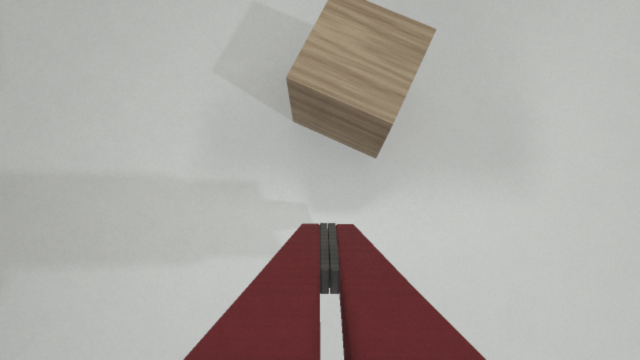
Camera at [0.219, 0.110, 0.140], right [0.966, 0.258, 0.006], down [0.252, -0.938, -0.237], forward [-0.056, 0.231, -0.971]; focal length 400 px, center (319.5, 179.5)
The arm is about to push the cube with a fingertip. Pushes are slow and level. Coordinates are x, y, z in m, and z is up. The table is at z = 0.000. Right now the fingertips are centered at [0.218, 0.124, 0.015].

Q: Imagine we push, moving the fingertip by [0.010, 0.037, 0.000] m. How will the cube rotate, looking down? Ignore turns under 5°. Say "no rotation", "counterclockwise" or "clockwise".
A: counterclockwise

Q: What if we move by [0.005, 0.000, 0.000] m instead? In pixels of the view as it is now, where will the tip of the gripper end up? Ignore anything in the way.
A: [342, 236]

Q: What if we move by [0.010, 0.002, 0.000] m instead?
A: [358, 235]
